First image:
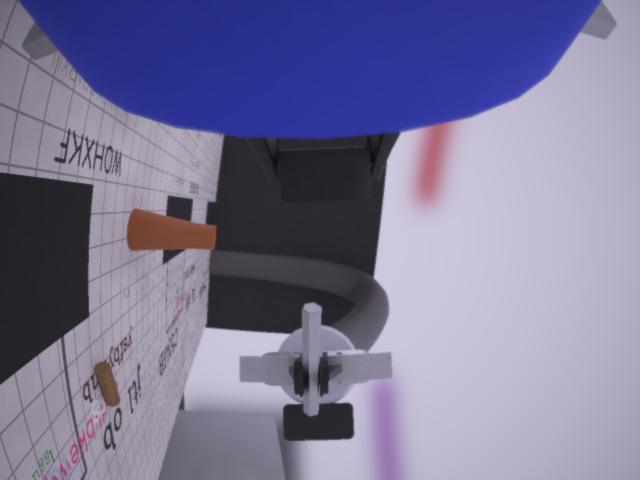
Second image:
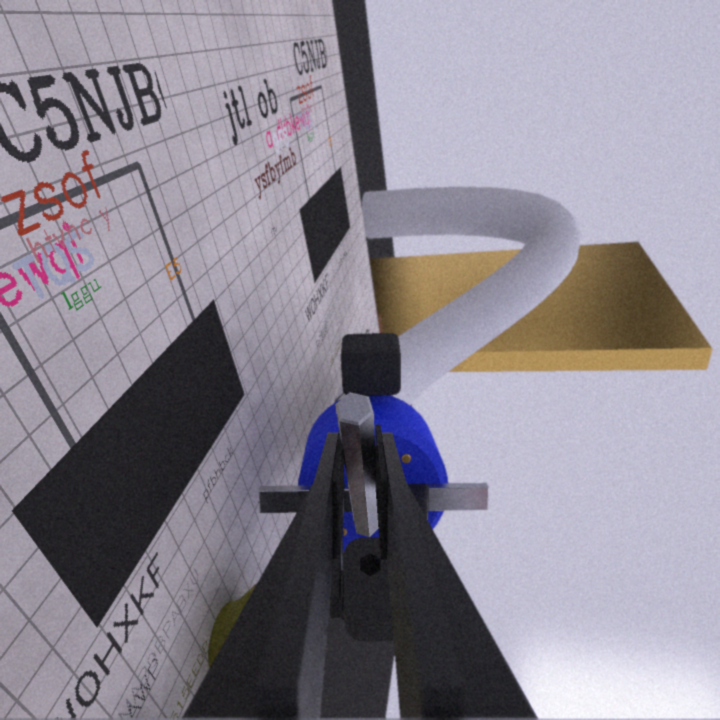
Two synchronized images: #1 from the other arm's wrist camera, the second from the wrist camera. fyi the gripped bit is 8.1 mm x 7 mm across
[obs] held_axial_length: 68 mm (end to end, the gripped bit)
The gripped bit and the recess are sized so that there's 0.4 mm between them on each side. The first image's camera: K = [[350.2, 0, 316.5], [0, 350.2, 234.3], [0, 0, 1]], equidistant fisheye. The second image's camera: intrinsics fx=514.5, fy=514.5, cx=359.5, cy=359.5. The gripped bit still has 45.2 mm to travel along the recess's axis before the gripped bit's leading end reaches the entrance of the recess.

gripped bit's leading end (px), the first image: (311, 307)
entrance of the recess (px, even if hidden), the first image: (311, 196)
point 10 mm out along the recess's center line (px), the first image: (313, 225)
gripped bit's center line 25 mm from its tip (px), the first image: (311, 352)
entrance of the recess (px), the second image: (370, 564)
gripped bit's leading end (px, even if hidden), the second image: (366, 524)
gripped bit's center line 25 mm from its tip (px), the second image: (362, 492)
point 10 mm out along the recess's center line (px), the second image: (370, 552)
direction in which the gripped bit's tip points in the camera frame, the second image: [0.05, 0.60, 0.80]
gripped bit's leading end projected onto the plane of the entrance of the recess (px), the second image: (364, 586)
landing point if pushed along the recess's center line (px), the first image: (305, 193)
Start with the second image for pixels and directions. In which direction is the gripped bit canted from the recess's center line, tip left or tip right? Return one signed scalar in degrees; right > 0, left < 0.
3
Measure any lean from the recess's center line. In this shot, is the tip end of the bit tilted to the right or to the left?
It's tilted to the right.
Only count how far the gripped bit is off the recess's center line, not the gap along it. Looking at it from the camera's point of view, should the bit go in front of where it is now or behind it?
behind
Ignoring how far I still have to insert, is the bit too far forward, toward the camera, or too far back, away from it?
It's too far forward.
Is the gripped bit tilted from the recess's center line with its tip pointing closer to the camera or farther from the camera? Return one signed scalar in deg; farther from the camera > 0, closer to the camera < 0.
9
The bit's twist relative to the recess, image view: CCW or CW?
CCW
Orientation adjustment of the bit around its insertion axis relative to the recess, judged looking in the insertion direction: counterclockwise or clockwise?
clockwise
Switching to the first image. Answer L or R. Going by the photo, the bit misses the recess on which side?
L
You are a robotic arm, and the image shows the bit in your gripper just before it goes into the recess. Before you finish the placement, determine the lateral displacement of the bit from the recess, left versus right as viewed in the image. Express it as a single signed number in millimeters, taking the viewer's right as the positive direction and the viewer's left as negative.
-2 mm
